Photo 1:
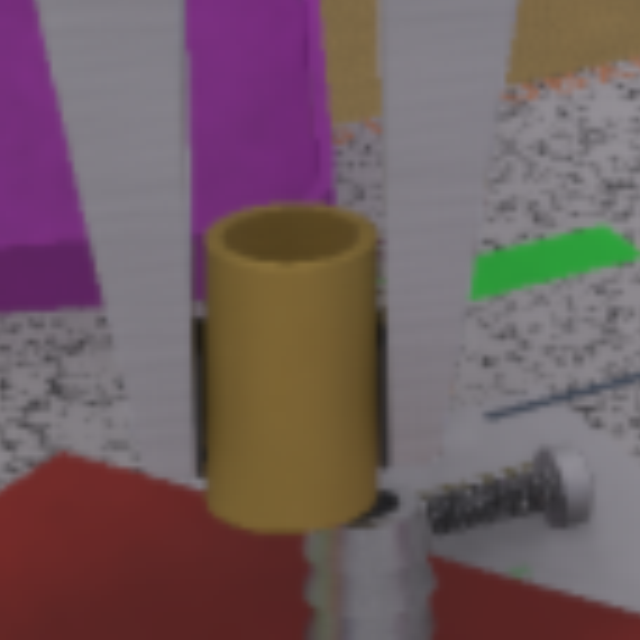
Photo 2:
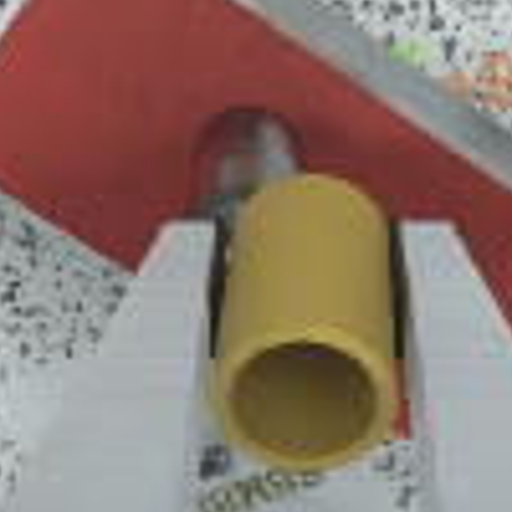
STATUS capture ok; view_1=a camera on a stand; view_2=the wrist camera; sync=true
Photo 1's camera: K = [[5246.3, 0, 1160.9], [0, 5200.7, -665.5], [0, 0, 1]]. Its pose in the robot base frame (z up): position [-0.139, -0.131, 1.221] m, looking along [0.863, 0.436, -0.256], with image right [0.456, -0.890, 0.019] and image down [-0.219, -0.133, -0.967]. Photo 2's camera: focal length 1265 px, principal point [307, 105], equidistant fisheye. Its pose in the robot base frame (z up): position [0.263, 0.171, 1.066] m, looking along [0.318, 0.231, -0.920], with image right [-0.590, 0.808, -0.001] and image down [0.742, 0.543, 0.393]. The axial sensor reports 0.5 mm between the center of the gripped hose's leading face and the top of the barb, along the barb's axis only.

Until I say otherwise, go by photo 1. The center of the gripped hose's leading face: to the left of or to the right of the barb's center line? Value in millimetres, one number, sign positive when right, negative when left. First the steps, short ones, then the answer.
Leading end at [291, 496], barb at [367, 503]
Gap along the axis ≈ 0.5 mm
Pushed straight on, it lands at [292, 500]
Its miss has a component of 75.1 px left
Scale that way ≈ 8.4 px/mm
Offset = 75.1 / 8.4 = 8.9 mm
So: -8.9
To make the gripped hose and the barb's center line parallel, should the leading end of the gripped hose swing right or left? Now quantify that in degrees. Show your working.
Leading end at [291, 496]
30 mm back along its center line: [291, 267]
If it were straight, that would be at [286, 270]
The difference has a component of 5.5 px right
At about 8.51 px/mm, that's 5.5 / 8.51 = 0.6 mm
Its rear end leans asin(0.6 / 30) = 1° that way, so its leading end points left
So: 1° right
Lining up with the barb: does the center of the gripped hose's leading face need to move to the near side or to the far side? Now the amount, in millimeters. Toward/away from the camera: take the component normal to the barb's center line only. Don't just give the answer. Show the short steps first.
Photo 1: leading end at [291, 496], barb at [367, 503]
Photo 2: leading end at [310, 241], barb at [242, 227]
Let g be the gap along the axis, d the offset away from photo 1's camera, and s the offset to the right in photo 1
s ≈ -8.9 mm
In photo 1 it looks 1.3 mm out along the axis: 0.89 g + 0.46 d = 1.3
In photo 2 it looks 1.0 mm out along the axis: 0.48 g + 0.87 d + 0.1 s = 1.0
Solving: g = 0.5 mm, d = 1.9 mm
So: 1.9 mm to the near side
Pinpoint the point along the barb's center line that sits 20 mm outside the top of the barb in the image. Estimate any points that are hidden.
[363, 353]
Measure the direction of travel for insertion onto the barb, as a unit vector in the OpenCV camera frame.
[-0.02, 0.97, 0.26]
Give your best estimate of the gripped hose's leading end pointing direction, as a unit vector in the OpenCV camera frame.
[-0.04, 0.97, 0.23]
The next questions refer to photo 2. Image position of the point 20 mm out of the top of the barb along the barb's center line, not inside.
[234, 308]
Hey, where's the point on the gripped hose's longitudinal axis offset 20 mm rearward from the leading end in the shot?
[306, 328]
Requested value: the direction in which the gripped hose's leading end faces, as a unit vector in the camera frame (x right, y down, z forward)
[0.02, -0.42, 0.91]
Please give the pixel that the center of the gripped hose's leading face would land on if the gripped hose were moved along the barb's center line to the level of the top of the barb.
[310, 240]
